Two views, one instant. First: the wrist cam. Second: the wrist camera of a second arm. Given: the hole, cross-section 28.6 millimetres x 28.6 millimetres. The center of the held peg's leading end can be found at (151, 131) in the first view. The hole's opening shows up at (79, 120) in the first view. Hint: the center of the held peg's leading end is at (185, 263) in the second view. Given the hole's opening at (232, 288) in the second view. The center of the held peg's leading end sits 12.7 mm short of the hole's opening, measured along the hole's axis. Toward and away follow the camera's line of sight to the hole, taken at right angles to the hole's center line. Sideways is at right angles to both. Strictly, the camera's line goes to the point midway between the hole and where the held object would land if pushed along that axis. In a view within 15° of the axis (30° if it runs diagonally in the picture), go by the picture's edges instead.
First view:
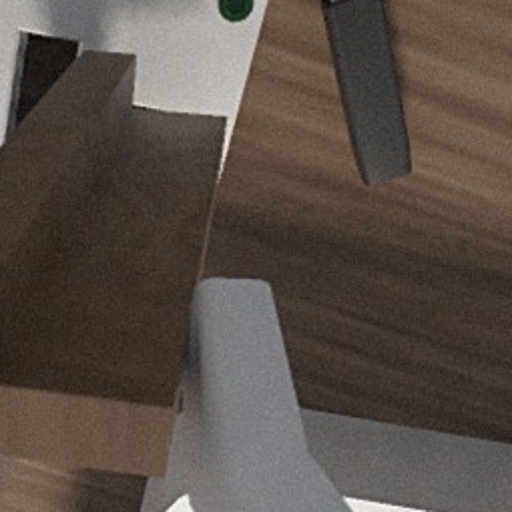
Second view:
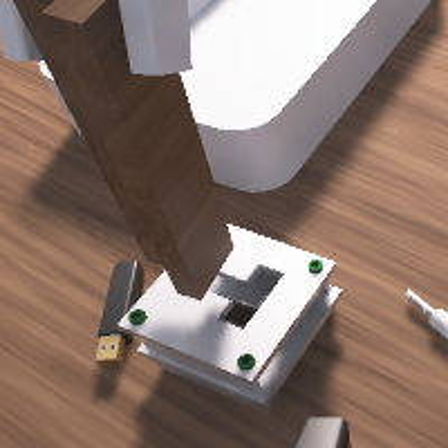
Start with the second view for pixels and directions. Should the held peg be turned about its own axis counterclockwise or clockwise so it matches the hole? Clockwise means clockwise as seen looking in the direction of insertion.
clockwise
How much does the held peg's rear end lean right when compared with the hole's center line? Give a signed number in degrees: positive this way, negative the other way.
3
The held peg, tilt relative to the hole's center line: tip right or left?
left
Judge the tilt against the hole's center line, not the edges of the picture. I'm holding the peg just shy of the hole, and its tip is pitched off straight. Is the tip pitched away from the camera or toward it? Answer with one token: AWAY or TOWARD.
AWAY
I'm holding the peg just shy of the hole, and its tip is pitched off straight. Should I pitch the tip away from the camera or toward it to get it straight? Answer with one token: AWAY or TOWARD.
TOWARD
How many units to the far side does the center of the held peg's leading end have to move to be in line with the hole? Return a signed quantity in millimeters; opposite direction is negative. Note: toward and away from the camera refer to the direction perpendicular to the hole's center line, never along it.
-8.5
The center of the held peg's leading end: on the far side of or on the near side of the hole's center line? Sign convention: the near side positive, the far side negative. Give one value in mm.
-8.5
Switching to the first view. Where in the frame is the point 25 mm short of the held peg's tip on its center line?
(134, 171)
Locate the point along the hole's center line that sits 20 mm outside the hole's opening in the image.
(71, 151)
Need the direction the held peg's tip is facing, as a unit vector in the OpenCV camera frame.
[0.20, -0.50, 0.84]
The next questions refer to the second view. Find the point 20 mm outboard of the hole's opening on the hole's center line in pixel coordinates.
(216, 253)
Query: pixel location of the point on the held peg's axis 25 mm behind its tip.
(165, 216)
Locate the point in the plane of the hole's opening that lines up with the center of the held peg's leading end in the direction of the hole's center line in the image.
(196, 285)
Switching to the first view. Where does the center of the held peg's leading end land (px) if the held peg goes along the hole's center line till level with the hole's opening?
(152, 112)
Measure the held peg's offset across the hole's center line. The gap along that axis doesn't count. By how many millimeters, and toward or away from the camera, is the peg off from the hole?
3.6 mm toward the camera.
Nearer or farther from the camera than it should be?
nearer
